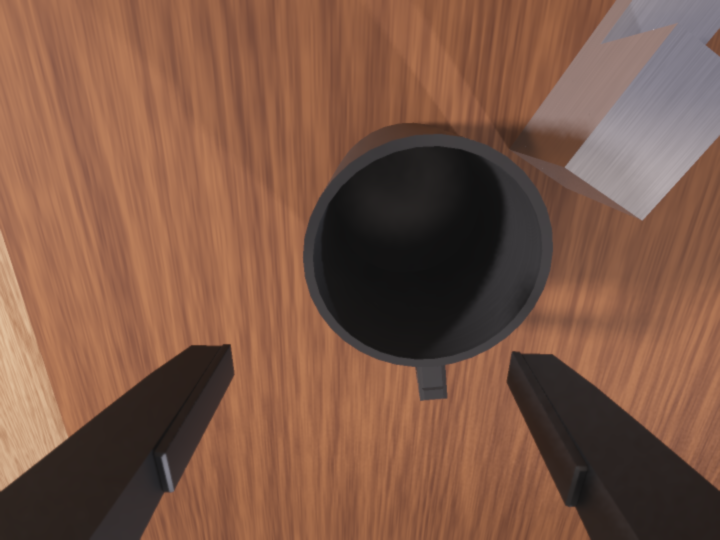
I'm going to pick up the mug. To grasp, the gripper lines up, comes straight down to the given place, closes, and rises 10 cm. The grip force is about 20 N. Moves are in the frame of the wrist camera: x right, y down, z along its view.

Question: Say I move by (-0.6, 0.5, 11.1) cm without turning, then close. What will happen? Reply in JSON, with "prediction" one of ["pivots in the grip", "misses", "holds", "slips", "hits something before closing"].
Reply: {"prediction": "hits something before closing"}

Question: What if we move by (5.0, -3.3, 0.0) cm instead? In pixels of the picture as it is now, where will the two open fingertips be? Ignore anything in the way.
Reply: (426, 229) and (705, 233)

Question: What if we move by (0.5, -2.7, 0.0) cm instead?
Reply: (252, 255) and (527, 260)

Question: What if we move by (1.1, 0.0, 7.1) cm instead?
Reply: (310, 322) and (472, 326)
